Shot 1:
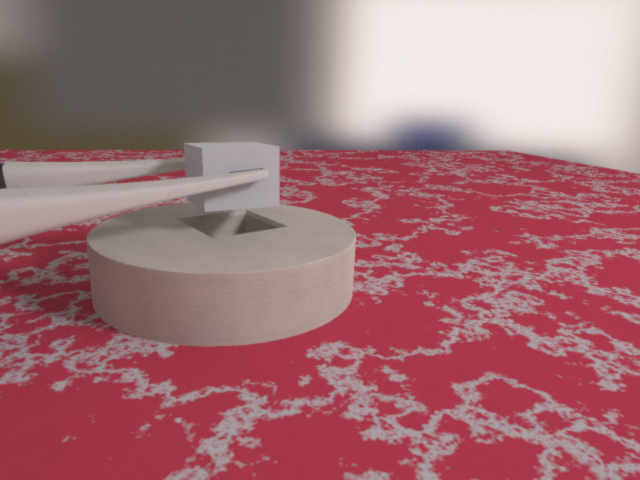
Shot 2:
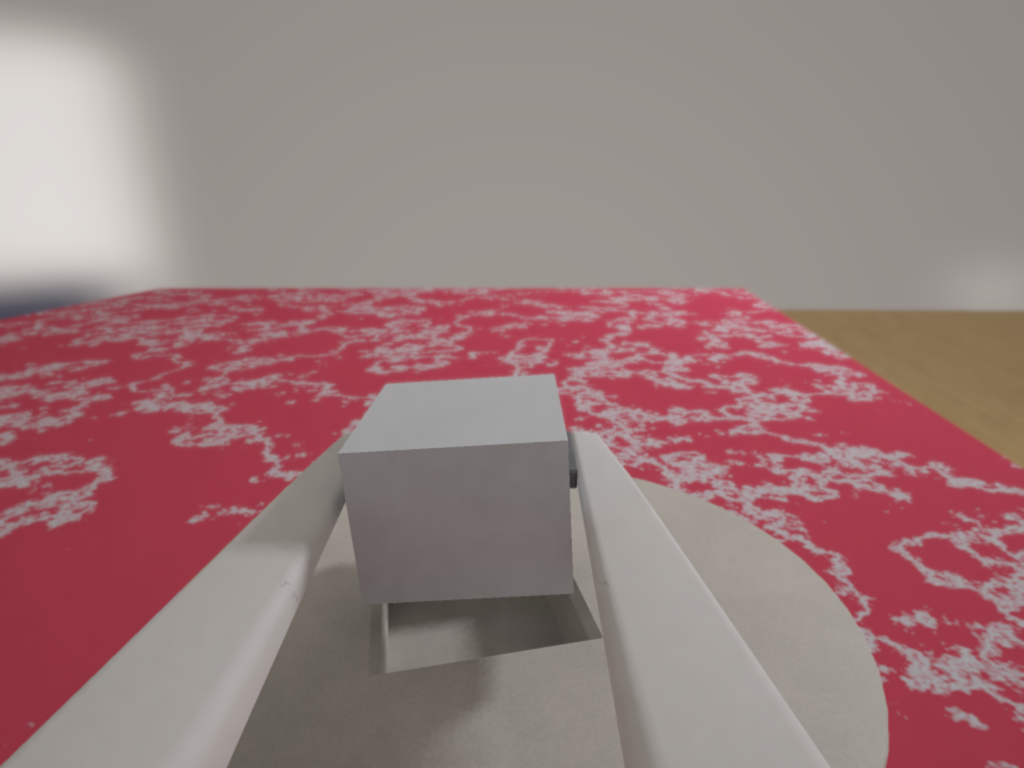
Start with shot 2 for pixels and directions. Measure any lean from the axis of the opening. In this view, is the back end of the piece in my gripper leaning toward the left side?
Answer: Yes
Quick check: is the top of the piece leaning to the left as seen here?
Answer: Yes.
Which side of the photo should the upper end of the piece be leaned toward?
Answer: The right.
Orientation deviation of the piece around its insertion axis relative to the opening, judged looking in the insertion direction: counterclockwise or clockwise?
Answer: clockwise
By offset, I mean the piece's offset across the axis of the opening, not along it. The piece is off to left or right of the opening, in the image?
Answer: Right
